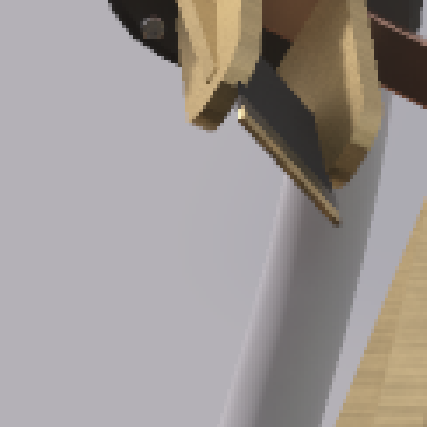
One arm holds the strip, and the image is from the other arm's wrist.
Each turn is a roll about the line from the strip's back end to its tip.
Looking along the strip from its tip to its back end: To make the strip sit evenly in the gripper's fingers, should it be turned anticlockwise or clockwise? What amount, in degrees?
Anticlockwise, 22°

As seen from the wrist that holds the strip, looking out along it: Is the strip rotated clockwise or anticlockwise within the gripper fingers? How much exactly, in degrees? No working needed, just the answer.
Anticlockwise, 22°
